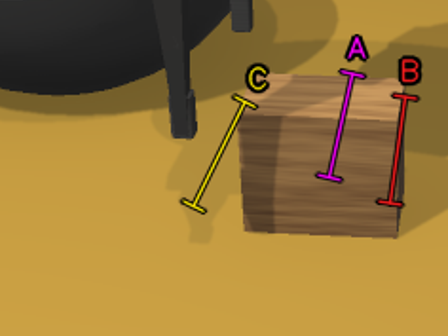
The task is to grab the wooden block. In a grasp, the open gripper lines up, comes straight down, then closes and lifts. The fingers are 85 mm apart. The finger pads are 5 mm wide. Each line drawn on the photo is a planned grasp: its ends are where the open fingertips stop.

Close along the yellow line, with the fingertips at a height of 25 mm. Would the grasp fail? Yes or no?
Yes
